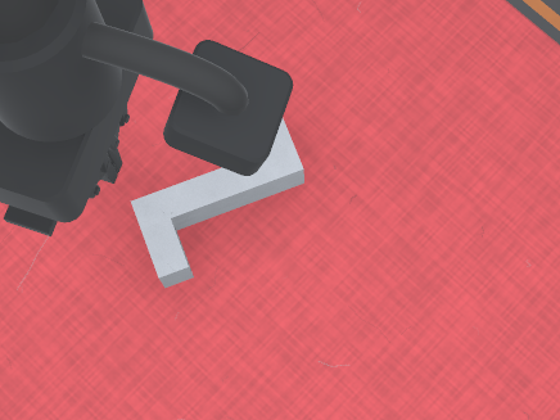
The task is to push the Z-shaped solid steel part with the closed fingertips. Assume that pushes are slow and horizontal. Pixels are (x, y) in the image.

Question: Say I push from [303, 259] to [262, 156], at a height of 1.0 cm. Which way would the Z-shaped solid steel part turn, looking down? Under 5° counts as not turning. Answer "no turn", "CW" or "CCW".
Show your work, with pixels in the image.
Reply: In the image, it goes mostly up.
The center of mass is at [219, 191].
The push's line passes right of the center of mass.
Pushing up, right of the center of mass, turns it counterclockwise.
Answer: CCW
